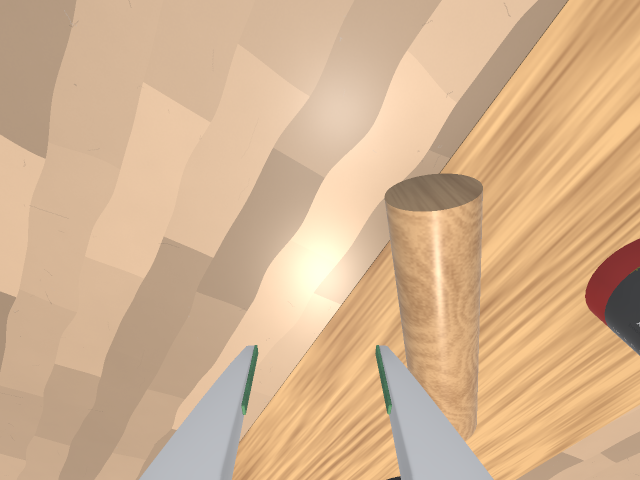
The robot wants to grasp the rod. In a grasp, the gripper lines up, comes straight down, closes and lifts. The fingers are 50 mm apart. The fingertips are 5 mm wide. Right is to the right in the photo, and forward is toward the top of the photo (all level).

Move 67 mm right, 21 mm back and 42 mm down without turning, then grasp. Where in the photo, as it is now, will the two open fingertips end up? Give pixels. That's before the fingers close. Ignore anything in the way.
(390, 317) and (477, 317)

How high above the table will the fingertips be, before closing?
13 mm

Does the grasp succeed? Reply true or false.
true

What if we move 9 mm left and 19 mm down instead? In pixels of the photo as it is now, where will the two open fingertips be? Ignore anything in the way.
(245, 318) and (350, 318)

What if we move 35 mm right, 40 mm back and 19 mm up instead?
(340, 448) and (454, 448)

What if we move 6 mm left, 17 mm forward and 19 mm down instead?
(247, 289) and (358, 289)
